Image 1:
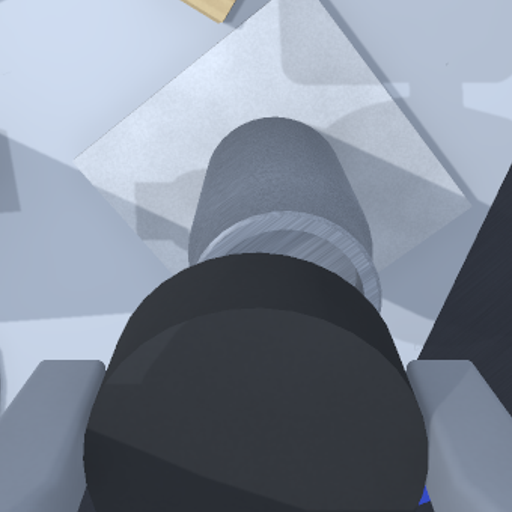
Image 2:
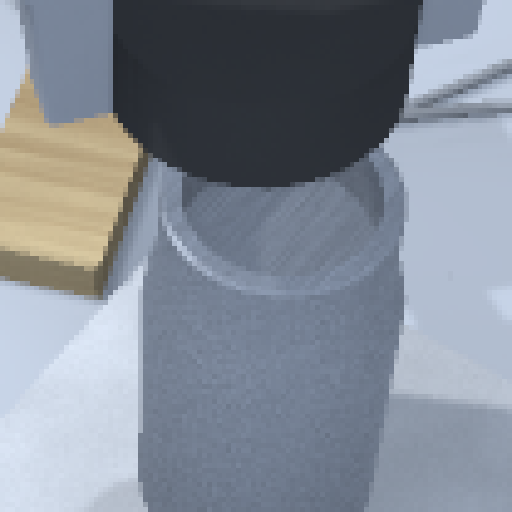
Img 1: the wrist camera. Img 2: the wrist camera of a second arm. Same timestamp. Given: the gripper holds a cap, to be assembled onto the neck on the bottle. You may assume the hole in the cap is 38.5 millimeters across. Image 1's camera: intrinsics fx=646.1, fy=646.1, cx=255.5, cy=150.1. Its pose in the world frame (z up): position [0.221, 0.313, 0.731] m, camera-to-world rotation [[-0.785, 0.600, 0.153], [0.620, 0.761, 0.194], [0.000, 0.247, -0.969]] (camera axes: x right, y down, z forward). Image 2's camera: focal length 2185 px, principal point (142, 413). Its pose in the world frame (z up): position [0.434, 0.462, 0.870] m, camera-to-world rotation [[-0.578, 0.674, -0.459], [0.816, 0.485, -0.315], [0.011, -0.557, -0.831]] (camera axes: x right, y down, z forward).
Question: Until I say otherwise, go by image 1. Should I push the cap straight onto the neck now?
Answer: No. Move the cap 5.4 mm right and 1.5 mm to the far side. Then guide it straight on.
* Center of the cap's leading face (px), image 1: (255, 385)
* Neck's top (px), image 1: (284, 304)
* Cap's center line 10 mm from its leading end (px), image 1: (255, 431)
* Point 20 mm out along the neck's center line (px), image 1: (290, 365)
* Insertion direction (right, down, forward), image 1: [0.00, -0.25, 0.97]
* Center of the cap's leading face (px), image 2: (255, 70)
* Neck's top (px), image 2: (282, 195)
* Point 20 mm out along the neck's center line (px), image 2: (291, 104)
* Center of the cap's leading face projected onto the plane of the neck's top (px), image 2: (245, 197)
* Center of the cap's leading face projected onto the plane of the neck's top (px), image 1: (255, 298)
